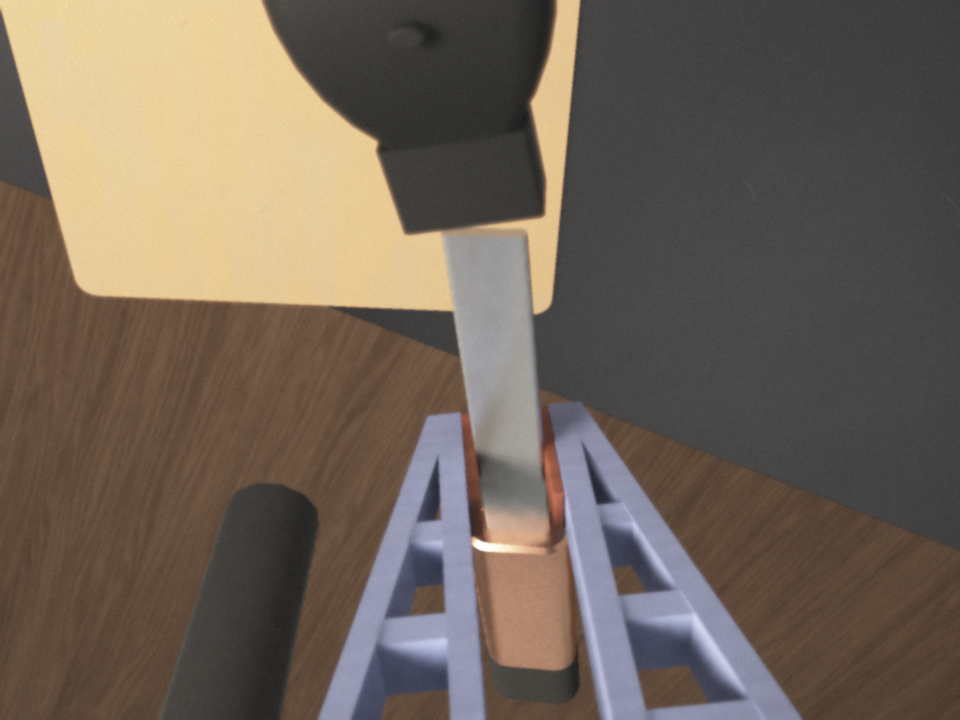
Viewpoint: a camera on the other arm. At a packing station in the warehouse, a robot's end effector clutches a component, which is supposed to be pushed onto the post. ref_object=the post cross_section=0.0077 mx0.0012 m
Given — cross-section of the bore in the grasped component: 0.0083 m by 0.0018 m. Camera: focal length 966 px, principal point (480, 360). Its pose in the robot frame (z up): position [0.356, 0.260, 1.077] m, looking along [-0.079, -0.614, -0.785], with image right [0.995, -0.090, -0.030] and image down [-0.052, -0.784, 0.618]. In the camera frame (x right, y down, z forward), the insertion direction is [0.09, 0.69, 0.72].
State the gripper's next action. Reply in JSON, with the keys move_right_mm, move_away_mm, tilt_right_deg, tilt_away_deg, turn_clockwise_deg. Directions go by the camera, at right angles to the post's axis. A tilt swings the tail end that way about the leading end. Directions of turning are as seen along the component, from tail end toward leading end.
{"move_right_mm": 0.4, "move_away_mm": 1.2, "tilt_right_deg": 7, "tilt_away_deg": -2, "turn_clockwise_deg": 4}
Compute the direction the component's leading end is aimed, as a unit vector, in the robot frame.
[0.12, -0.98, -0.13]
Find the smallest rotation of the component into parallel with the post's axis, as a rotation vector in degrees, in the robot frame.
[1, 1, -7]
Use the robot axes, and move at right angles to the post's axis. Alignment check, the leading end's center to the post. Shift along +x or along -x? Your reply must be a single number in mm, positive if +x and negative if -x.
0.3
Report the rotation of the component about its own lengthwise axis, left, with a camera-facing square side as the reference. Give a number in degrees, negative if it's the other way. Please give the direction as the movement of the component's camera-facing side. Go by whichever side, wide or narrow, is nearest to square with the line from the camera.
13.2
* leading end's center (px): (476, 209)
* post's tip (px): (484, 232)
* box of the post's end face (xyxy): [440, 227, 527, 237]
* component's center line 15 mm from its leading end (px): (432, 46)
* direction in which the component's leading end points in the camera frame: [0.21, 0.69, 0.69]
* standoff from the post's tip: 3.5 mm
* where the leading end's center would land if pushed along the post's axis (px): (480, 241)
